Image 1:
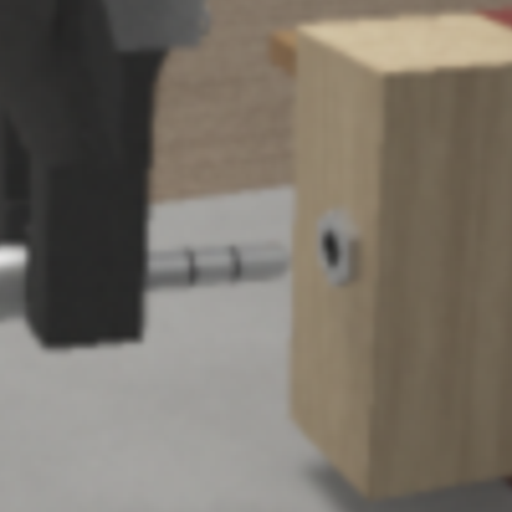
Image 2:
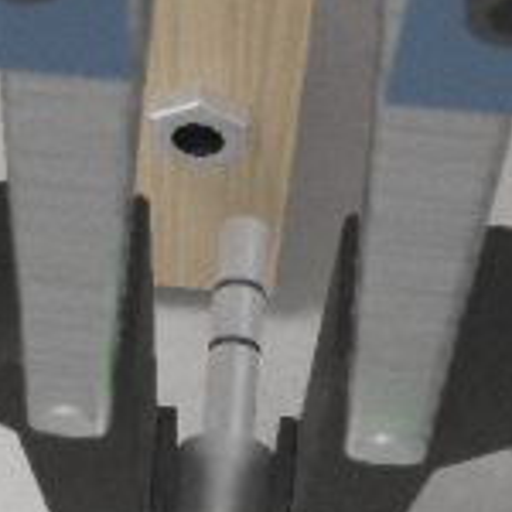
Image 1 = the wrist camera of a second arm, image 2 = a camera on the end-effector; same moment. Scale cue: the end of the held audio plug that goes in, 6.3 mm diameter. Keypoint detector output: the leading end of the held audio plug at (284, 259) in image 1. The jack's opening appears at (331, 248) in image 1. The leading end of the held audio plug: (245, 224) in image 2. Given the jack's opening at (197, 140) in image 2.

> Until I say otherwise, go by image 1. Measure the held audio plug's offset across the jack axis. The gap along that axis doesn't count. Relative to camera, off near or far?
Near

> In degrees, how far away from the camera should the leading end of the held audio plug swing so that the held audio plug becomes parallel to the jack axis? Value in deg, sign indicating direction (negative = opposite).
-1

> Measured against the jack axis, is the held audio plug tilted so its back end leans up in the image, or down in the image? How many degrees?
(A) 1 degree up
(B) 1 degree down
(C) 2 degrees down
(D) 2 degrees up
D

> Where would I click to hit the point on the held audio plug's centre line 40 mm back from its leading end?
(47, 280)

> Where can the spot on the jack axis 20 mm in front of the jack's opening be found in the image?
(221, 261)

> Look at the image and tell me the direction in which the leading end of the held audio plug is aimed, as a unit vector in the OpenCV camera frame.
[0.93, -0.08, 0.37]

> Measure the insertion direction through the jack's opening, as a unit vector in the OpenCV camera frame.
[0.93, -0.11, 0.35]

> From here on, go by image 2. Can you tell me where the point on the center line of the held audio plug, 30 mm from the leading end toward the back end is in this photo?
(225, 453)

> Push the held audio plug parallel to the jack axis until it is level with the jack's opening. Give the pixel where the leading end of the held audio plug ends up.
(254, 137)

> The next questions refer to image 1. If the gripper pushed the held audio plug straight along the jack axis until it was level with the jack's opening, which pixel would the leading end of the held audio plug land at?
(349, 251)
